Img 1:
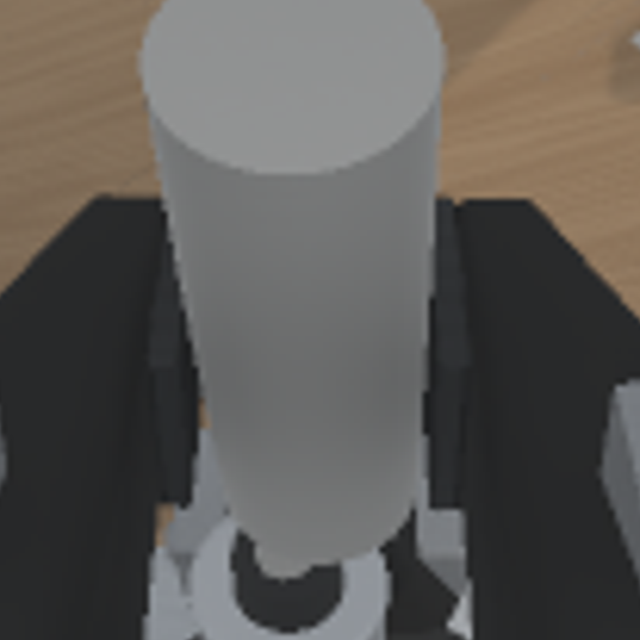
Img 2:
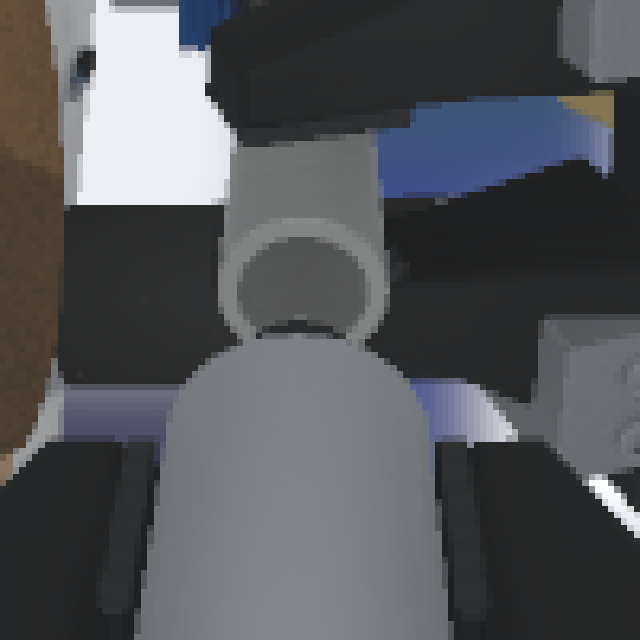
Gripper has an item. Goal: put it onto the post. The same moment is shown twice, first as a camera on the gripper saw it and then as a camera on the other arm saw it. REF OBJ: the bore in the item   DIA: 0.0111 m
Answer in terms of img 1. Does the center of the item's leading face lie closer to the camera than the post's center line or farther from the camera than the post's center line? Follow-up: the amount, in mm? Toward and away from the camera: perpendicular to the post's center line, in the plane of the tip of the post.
closer, 0.3 mm
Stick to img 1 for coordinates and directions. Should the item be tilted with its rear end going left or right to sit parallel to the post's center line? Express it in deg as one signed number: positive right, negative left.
+1
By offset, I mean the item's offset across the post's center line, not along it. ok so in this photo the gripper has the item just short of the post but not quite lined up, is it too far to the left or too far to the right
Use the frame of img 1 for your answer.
too far to the right
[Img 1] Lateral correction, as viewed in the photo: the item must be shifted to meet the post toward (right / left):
Left
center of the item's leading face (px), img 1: [320, 479]
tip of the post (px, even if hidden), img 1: [282, 531]
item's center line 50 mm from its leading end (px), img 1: [292, 56]
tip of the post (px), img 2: [300, 333]
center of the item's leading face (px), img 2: [303, 293]
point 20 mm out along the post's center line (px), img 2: [303, 212]
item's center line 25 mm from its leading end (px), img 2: [304, 162]
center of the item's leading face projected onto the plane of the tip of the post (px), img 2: [301, 369]
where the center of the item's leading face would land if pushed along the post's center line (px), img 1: [322, 532]
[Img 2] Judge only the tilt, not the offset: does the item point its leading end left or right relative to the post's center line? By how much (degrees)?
0°
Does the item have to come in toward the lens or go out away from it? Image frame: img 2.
in
